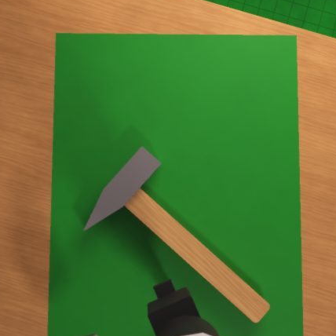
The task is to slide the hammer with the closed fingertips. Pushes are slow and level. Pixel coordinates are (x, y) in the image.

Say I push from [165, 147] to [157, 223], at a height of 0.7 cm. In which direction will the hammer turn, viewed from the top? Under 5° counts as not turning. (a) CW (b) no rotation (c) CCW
a
